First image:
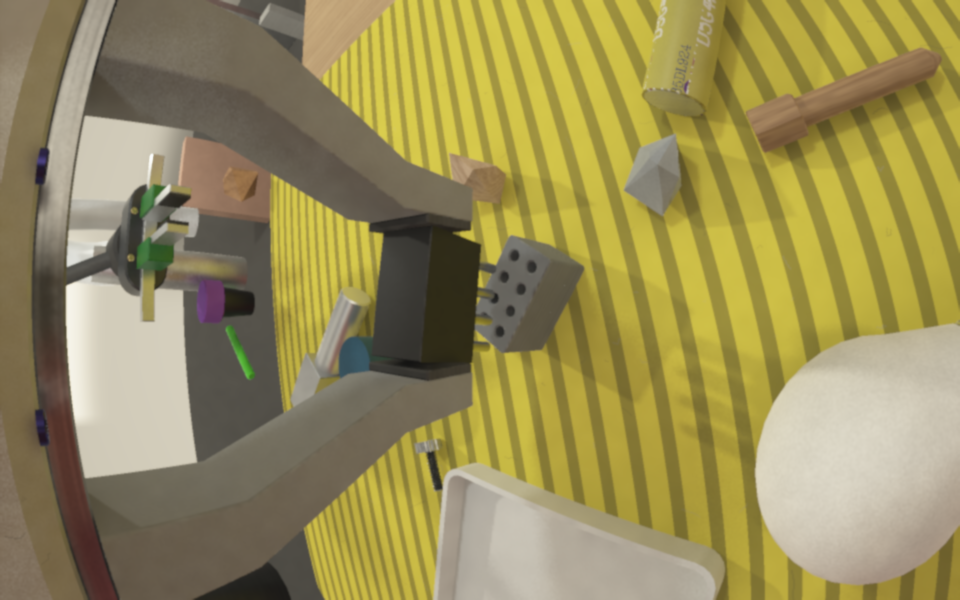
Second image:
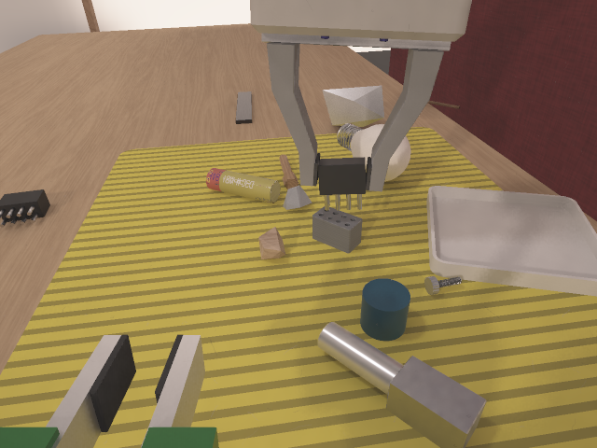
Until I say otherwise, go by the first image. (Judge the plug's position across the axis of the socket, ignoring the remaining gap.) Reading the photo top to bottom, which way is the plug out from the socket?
Toward the bottom
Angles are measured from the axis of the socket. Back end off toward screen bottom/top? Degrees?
Toward screen top, 5°
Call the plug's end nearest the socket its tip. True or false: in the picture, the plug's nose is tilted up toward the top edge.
False
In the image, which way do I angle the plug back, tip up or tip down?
Tip up
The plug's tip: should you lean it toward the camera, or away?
toward
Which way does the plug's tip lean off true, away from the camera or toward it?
Away
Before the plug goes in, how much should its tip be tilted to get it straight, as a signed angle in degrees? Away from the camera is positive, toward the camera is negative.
-8°
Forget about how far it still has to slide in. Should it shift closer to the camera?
Yes
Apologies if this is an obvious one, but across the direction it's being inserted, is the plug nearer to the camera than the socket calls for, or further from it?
further
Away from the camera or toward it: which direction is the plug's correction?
Toward the camera.
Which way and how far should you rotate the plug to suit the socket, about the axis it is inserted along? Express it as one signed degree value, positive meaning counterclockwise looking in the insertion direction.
-30°
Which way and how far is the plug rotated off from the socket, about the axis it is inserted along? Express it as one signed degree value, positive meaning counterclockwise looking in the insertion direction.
+30°
